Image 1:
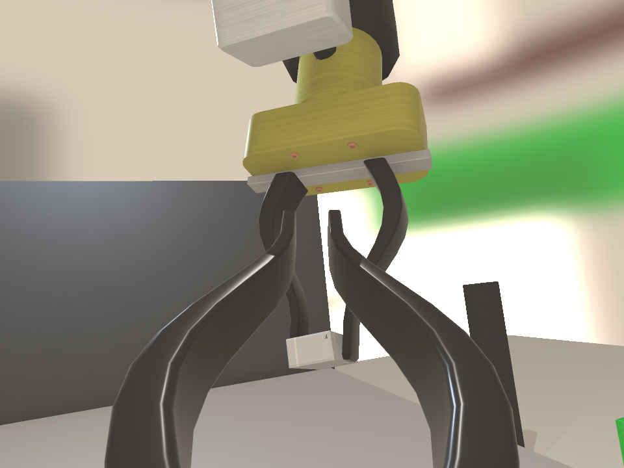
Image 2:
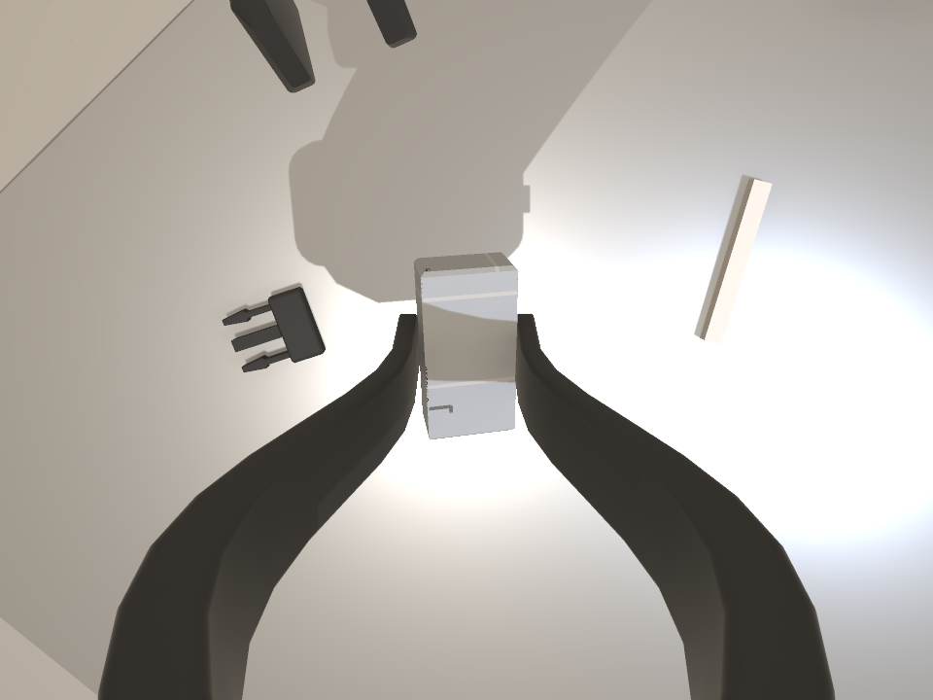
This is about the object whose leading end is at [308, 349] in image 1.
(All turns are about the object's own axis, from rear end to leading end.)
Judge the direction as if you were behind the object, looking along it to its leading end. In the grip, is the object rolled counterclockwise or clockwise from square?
clockwise
